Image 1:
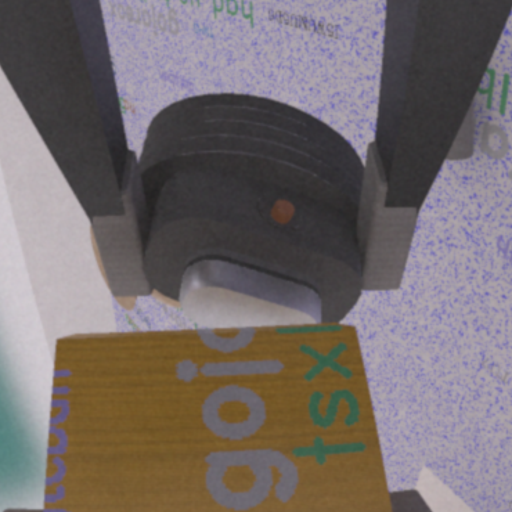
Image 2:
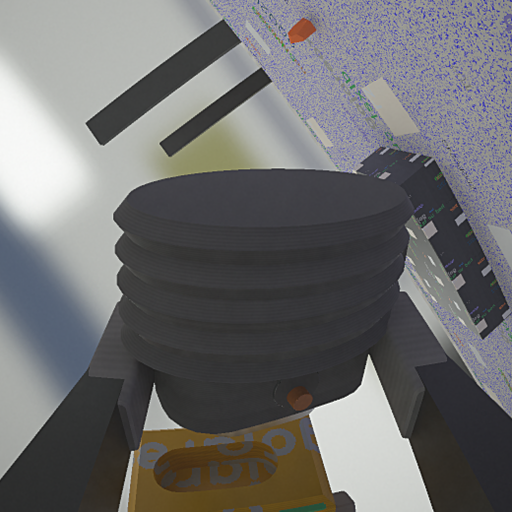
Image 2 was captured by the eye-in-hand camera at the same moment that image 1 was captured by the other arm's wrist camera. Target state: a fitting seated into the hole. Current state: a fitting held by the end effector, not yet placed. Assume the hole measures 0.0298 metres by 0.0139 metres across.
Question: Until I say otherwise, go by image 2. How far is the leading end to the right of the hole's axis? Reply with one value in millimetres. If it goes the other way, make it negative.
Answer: 12.3
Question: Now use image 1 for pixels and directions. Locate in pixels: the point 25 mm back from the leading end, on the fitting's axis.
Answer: [256, 229]
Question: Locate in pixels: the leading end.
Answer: [251, 318]
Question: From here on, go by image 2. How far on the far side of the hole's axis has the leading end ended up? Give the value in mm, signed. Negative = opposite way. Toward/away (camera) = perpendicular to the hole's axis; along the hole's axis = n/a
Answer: 4.7
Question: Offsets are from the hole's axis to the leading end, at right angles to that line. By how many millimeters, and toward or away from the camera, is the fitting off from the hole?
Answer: 4.7 mm away from the camera.
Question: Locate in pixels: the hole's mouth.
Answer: [215, 466]
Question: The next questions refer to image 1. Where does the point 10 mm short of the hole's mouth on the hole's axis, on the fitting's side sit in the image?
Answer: [189, 321]
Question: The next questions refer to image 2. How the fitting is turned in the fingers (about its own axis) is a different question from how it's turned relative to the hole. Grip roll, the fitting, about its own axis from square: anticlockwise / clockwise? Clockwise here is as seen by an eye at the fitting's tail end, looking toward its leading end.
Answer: Anticlockwise
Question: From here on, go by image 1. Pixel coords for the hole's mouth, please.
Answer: [192, 369]
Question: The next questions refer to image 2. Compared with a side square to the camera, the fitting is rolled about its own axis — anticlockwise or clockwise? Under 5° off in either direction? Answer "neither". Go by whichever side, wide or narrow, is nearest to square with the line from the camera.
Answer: Anticlockwise
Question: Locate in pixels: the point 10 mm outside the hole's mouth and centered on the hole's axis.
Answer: [209, 442]
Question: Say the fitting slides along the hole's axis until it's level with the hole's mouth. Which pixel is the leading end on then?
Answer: [263, 443]
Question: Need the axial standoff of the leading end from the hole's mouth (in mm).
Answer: 13.6
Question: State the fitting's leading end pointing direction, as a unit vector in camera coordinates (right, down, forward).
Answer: [-0.04, 0.98, 0.19]
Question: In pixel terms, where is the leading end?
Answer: [259, 409]
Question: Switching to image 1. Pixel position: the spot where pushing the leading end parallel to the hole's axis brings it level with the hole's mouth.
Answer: [258, 380]
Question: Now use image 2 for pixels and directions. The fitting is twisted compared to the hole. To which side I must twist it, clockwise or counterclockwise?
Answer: Clockwise
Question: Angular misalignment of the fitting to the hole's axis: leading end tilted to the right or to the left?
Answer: Left
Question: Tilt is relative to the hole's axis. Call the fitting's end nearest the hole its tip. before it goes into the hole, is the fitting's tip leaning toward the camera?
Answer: yes
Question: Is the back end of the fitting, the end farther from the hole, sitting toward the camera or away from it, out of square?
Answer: Away from it
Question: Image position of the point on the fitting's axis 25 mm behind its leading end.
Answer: [268, 319]
